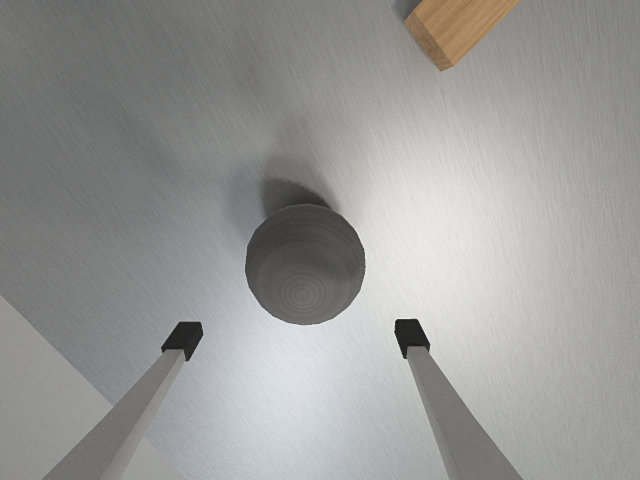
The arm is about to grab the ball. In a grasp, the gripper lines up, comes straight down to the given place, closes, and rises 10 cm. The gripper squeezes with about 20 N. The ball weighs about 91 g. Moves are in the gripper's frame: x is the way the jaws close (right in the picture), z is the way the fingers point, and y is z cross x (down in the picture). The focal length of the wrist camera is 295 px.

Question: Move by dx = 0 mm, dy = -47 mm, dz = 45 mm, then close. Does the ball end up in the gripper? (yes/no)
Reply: no

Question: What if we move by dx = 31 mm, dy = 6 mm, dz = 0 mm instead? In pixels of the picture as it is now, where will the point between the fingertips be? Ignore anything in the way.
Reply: (376, 338)

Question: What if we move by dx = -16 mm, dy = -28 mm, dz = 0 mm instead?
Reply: (249, 263)

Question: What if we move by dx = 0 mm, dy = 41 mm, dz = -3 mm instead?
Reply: (302, 410)

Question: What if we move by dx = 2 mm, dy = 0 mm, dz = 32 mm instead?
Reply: (307, 285)

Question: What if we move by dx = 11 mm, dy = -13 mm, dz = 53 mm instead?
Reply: (324, 244)

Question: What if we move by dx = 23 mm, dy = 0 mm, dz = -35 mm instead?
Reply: (369, 405)

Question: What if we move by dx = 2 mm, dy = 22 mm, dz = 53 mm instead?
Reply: (309, 300)
